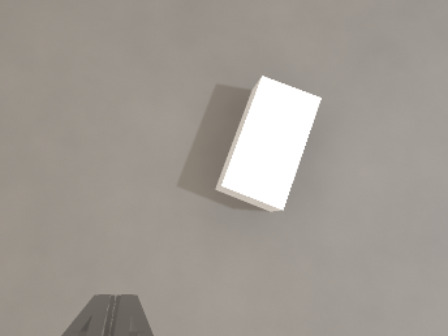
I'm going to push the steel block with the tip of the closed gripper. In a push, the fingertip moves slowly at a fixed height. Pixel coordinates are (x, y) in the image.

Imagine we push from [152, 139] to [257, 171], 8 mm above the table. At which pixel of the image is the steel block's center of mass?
[266, 145]

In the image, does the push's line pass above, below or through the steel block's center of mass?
Below it

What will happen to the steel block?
It slides, and turns counterclockwise by about 45° (seen from above).
